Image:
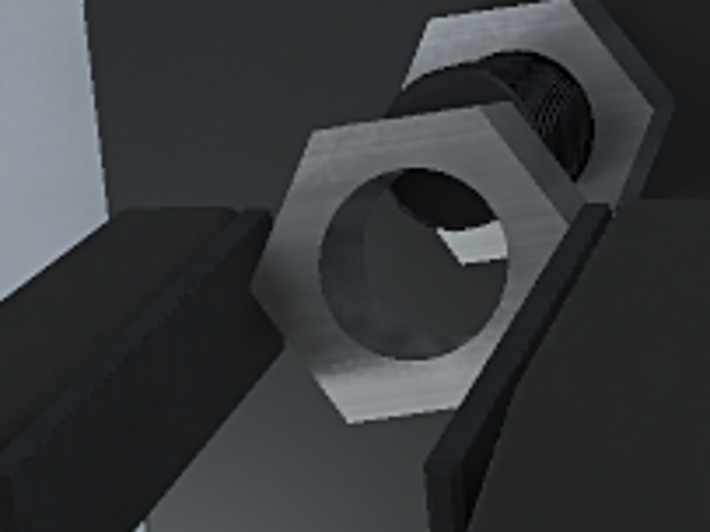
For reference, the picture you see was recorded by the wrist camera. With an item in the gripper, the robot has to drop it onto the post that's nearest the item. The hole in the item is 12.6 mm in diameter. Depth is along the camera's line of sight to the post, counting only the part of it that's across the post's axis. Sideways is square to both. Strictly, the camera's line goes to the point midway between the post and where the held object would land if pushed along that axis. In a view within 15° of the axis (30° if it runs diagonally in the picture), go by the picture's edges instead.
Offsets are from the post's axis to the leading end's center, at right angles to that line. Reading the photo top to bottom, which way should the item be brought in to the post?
Toward the top
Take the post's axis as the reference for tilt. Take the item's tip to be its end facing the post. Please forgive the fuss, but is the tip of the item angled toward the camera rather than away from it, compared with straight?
No
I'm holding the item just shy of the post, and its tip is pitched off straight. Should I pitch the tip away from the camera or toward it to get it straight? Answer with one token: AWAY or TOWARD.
TOWARD
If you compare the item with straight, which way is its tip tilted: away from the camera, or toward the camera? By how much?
Away from the camera, 2.3 degrees
